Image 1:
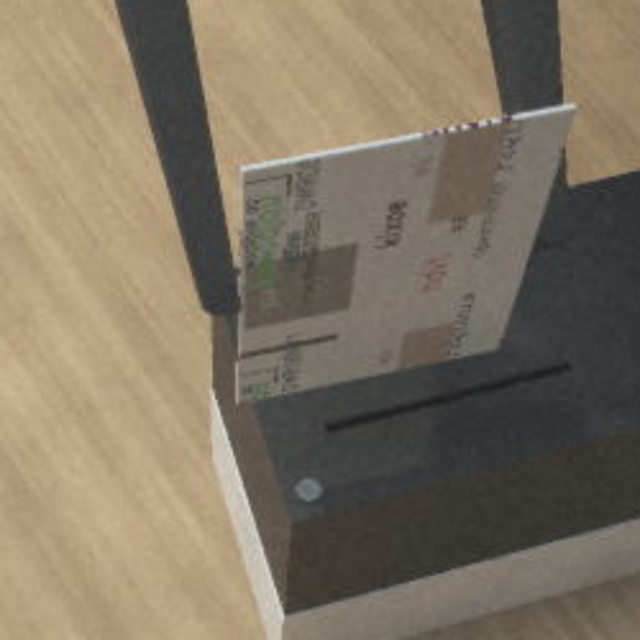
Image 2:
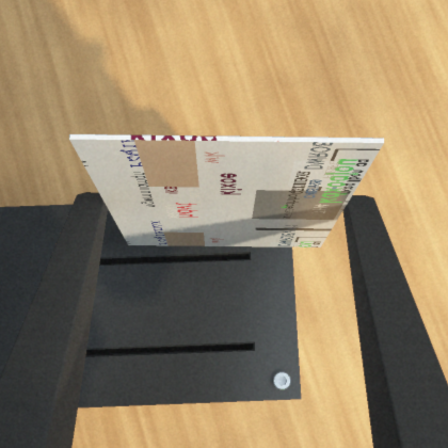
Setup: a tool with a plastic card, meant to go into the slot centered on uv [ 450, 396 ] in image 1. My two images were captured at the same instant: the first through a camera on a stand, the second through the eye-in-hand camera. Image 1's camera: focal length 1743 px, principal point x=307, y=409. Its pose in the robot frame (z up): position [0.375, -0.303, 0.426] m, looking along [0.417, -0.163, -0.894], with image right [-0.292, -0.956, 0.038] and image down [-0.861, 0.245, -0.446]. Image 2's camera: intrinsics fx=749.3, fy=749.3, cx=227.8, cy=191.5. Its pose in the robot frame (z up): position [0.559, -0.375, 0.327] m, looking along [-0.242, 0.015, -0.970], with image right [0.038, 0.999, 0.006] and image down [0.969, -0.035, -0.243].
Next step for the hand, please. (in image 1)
Tilt the plastic card's upper end 2° away from the camera, pivoting on its bottom. Turn it 3° counterclockwise, as seen from its upper end. Shift the plastic card 17.3 mm right and 9.6 mm away from the camera. Then guide it straight in.

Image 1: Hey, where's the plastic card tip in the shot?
x=368, y=374

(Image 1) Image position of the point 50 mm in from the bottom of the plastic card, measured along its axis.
x=391, y=251

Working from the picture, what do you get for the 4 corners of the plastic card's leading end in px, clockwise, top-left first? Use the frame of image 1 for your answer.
x=243, y=399, x=490, y=347, x=491, y=351, x=244, y=403

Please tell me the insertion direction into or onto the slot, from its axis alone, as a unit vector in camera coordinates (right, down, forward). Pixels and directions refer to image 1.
[-0.04, 0.45, 0.89]

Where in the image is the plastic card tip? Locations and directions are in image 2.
x=224, y=244

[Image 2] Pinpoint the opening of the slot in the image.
x=160, y=259

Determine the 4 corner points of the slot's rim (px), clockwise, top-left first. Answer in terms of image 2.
x=72, y=259, x=247, y=253, x=247, y=259, x=72, y=265

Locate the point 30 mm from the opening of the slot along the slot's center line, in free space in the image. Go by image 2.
x=151, y=241

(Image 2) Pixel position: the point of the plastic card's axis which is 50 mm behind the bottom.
x=225, y=196

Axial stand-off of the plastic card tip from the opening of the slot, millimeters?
20.5 mm

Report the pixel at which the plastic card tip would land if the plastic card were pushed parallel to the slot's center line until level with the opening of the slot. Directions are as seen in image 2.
x=224, y=256

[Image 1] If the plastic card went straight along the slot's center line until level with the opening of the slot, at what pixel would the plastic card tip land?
x=362, y=420

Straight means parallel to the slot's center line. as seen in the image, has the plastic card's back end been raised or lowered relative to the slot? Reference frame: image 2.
it's been raised.
